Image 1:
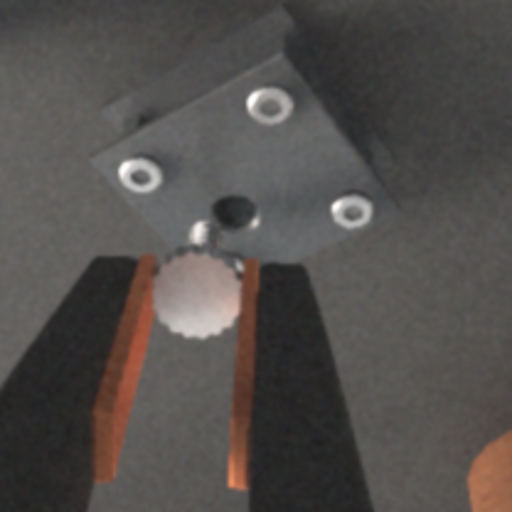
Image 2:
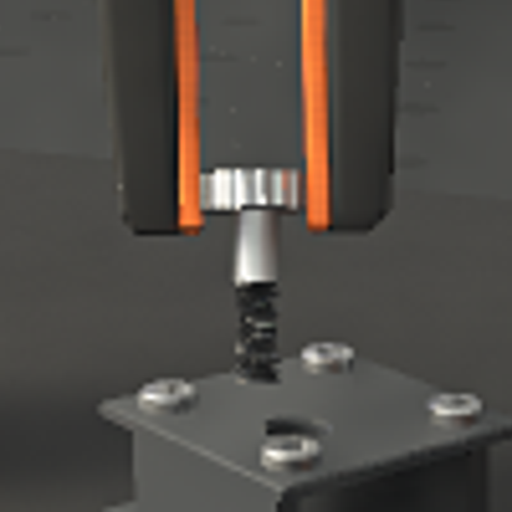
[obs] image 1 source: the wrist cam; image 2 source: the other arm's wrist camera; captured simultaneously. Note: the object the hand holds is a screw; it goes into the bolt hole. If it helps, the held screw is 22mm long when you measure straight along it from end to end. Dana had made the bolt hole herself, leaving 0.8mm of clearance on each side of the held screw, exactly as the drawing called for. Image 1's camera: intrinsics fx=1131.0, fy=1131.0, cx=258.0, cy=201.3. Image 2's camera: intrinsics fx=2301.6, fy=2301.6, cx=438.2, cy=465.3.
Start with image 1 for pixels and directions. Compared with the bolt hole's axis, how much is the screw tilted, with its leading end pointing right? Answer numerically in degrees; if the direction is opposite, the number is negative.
1

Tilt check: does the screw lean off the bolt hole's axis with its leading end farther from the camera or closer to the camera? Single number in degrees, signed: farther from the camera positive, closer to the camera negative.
20

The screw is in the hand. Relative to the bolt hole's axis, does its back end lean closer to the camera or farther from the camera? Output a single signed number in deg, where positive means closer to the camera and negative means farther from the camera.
20
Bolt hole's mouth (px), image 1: [235, 214]
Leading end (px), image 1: [207, 235]
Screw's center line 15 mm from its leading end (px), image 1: [200, 274]
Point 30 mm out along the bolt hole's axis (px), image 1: [228, 361]
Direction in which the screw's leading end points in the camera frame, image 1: [0.02, -0.32, 0.95]
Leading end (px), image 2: [259, 383]
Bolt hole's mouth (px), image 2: [297, 427]
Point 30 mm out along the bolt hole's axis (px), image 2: [297, 154]
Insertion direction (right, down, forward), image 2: [-0.02, 0.93, 0.36]
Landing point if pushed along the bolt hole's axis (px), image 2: [259, 428]
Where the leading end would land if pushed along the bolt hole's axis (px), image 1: [208, 213]

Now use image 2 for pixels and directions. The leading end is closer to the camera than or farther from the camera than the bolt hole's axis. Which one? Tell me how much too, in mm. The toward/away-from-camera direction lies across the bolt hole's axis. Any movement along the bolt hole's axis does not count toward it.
0 mm

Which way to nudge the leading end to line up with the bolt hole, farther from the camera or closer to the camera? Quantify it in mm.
0 mm
